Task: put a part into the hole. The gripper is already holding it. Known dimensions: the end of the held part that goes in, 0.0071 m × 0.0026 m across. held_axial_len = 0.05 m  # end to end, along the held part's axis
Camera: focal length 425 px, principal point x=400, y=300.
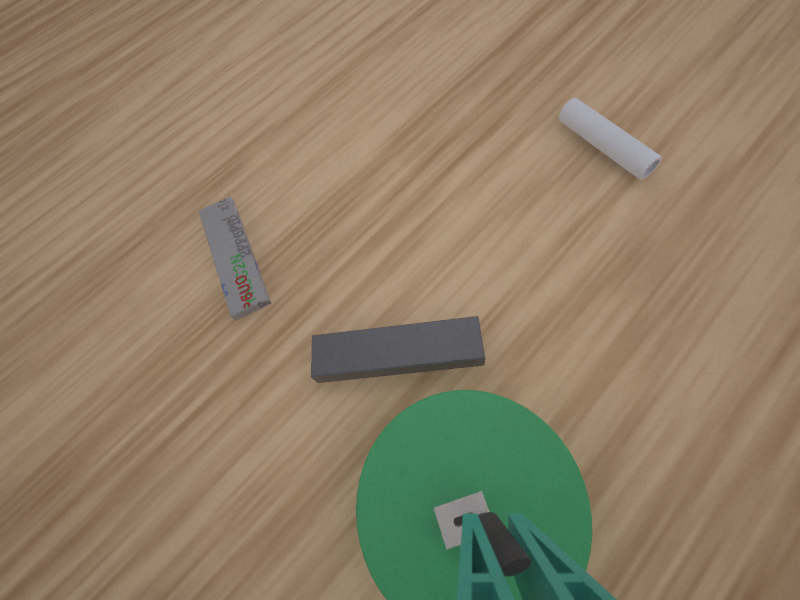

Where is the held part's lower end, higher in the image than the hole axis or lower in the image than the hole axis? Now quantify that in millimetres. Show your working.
Leading end at x=475, y=516, hole at x=464, y=519
Gap along the axis ≈ 0.6 mm
Pushed straight in, it lands at x=475, y=516
Its miss has a component of 3.3 px up in the image
Scale that way ≈ 3.46 px/mm
Offset = 3.3 / 3.46 = 1.0 mm
Answer: Higher, 1.0 mm

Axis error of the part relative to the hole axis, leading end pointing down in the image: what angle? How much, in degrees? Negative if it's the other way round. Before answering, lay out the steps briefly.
Leading end at x=475, y=516
30 mm back along its center line: x=495, y=541
If it were straight, that would be at x=478, y=520
The difference has a component of 21.3 px down in the image
At about 4.41 px/mm, that's 21.3 / 4.41 = 4.8 mm
Its tail end leans asin(4.8 / 30) = 9° that way, so its leading end points up in the image
Answer: -9

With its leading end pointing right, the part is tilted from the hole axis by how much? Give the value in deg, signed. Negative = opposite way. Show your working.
Leading end at x=475, y=516
30 mm back along its center line: x=495, y=541
If it were straight, that would be at x=478, y=520
The difference has a component of 15.7 px right
At about 3.93 px/mm, that's 15.7 / 3.93 = 4.0 mm
Its tail end leans asin(4.0 / 30) = 8° that way, so its leading end points left
Answer: -8

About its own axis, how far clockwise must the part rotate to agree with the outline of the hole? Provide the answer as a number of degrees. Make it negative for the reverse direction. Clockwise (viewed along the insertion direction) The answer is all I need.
2

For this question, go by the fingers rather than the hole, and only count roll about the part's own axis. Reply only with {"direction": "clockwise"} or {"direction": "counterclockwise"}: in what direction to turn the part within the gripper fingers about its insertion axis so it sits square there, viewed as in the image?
{"direction": "clockwise"}

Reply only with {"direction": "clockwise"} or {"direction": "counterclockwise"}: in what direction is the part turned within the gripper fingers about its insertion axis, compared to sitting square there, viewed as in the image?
{"direction": "counterclockwise"}

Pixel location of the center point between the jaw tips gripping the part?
x=492, y=536

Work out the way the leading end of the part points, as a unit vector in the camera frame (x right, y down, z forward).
[0.00, 0.28, 0.96]

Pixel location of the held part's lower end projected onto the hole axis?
x=464, y=519
